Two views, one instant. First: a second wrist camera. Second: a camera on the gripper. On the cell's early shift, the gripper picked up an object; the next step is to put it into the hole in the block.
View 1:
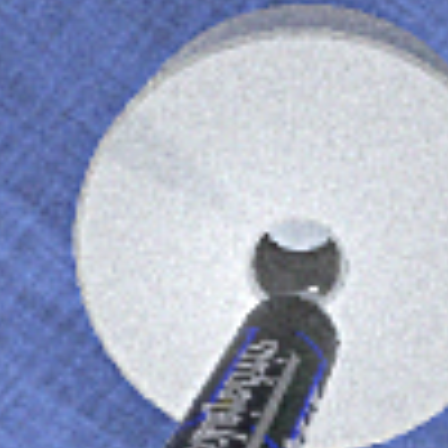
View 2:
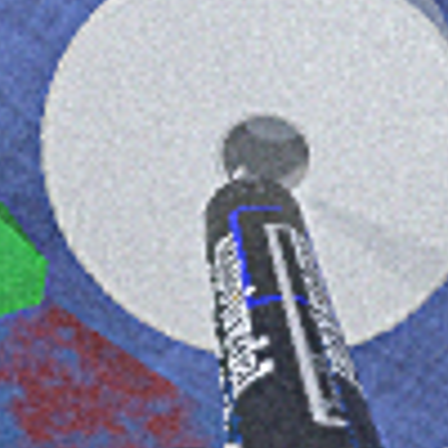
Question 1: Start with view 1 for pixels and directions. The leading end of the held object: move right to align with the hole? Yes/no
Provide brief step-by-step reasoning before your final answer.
Leading end at x=314, y=290, hole at x=296, y=266
Gap along the axis ≈ 11.3 mm
Pushed straight in, it lands at x=314, y=272
Its miss has a component of 19.1 px right
Scale that way ≈ 4.7 px/mm
Offset = 19.1 / 4.7 = 4.1 mm
Final answer: No
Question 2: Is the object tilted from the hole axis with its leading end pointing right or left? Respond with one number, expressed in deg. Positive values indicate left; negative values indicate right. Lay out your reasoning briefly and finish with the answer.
Leading end at x=314, y=290
50 mm back along its center line: x=264, y=391
If it were straight, that would be at x=310, y=392
The difference has a component of 45.4 px left
At about 6.13 px/mm, that's 45.4 / 6.13 = 7.4 mm
Its rear end leans asin(7.4 / 50) = 9° that way, so its leading end points right
Final answer: -9
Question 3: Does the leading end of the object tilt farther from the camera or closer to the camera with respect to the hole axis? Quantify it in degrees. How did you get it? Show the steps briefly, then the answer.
Leading end at x=314, y=290
50 mm back along its center line: x=264, y=391
If it were straight, that would be at x=310, y=392
The difference has a component of 3.5 px farther from the camera
At about 5.37 px/mm, that's 3.5 / 5.37 = 0.7 mm
Its rear end leans asin(0.7 / 50) = 1° that way, so its leading end points closer to the camera
Final answer: Closer, 1 deg
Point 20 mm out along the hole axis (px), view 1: x=293, y=298
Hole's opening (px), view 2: x=265, y=159
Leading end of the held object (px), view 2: x=242, y=172
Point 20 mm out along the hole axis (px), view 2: x=259, y=192
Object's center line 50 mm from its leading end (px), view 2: x=263, y=271
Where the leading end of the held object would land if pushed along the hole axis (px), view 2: x=246, y=154
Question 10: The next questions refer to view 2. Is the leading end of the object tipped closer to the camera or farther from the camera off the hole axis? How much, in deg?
Farther, 2 deg
